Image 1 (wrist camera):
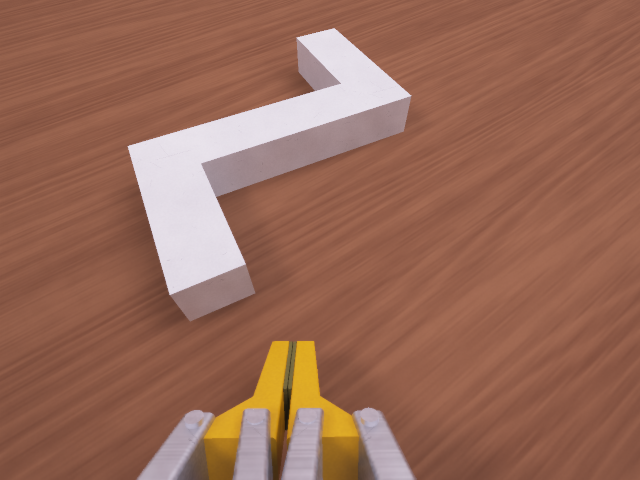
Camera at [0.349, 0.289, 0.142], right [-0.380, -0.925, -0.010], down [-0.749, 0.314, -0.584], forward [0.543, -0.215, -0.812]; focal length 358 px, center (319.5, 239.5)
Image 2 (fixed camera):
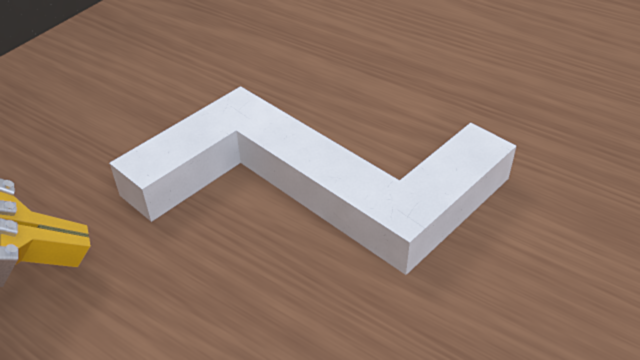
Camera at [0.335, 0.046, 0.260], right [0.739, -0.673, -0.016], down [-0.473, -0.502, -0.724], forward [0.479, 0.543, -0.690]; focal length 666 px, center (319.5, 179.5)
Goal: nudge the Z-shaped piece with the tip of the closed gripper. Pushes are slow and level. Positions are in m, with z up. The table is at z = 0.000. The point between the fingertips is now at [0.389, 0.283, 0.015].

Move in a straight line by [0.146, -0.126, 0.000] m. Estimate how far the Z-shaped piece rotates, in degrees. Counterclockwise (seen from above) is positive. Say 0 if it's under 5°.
14
